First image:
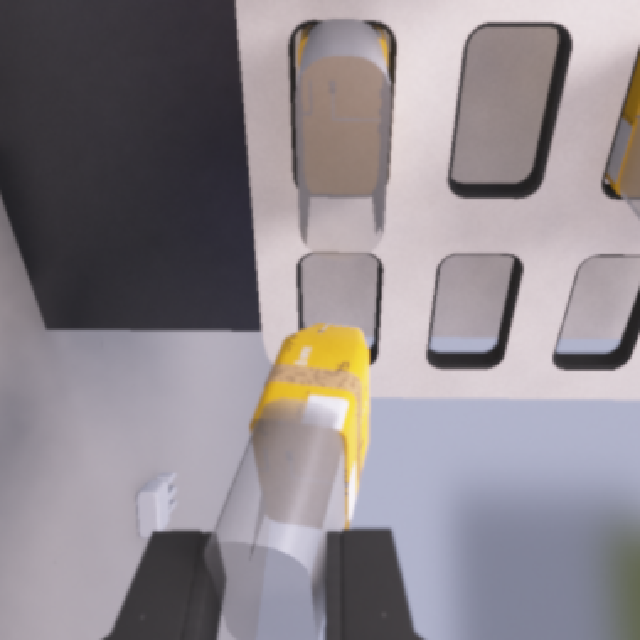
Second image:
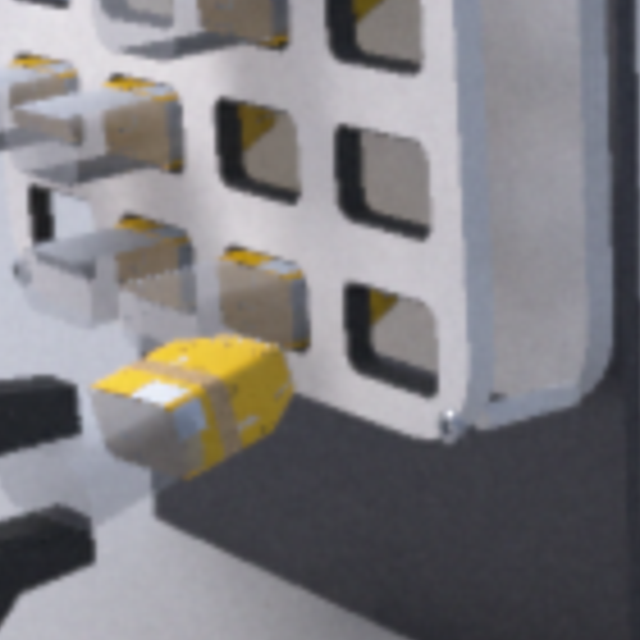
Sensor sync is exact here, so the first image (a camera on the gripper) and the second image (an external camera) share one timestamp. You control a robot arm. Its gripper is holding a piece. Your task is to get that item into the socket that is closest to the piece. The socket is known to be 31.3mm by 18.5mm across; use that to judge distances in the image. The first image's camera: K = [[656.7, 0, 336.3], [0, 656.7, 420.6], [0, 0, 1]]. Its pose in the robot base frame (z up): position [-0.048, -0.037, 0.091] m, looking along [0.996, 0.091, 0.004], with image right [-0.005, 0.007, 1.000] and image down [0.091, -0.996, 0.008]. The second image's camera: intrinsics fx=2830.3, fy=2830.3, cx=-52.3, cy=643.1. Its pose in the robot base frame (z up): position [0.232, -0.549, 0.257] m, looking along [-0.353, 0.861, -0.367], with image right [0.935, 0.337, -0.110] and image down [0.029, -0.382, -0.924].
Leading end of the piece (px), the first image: [338, 359]
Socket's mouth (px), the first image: [339, 314]
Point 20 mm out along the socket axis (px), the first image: [339, 363]
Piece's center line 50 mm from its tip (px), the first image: [276, 566]
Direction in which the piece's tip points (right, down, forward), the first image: [0.20, -0.72, 0.67]
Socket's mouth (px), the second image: [389, 339]
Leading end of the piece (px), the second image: [262, 363]
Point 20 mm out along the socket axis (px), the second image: [308, 360]
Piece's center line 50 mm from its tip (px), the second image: [68, 470]
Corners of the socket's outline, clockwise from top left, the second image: [343, 282], [433, 309], [437, 398], [348, 367]
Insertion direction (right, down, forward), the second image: [0.89, -0.26, 0.39]
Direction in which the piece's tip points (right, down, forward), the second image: [0.80, -0.46, 0.38]
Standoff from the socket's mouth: 27.0 mm
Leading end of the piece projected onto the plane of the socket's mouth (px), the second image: [372, 334]
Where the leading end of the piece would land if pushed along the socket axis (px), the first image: [338, 292]
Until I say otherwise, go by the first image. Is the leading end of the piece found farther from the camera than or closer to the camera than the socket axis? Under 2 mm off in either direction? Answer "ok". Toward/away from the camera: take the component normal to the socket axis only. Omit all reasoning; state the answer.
Closer
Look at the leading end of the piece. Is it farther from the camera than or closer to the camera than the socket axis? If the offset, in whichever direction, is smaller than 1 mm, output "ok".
Closer
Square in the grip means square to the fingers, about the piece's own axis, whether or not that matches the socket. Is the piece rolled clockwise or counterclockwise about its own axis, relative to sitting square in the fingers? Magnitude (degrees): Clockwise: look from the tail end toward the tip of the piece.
Counterclockwise, 1°
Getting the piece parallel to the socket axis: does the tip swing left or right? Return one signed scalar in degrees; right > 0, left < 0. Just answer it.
-11
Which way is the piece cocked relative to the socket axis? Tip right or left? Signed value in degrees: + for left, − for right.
-11
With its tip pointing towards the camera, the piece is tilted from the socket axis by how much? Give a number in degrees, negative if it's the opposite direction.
5
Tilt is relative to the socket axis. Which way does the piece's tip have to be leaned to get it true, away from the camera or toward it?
Away
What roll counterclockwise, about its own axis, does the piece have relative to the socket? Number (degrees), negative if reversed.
1
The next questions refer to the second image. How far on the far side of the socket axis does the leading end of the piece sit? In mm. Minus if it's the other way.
5.8
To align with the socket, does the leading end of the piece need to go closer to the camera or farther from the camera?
Closer
